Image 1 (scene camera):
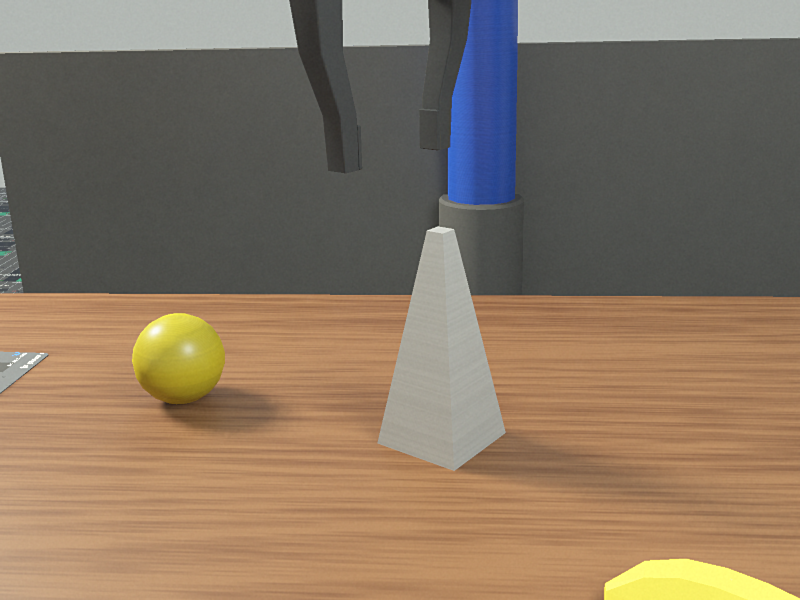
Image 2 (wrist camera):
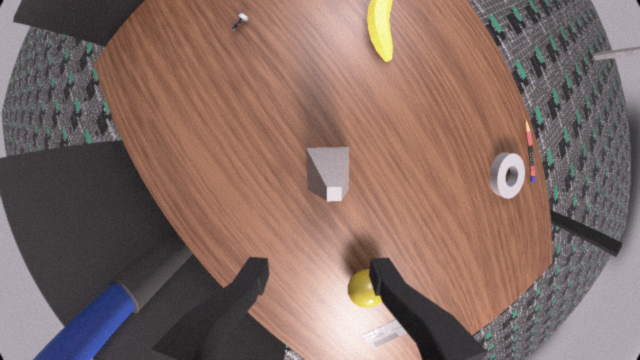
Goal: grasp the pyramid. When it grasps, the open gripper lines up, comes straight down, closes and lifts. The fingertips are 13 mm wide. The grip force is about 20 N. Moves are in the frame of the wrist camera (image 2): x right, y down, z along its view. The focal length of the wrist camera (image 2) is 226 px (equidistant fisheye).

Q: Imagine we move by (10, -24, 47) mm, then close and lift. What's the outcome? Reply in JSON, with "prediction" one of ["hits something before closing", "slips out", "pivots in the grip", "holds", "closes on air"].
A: {"prediction": "closes on air"}
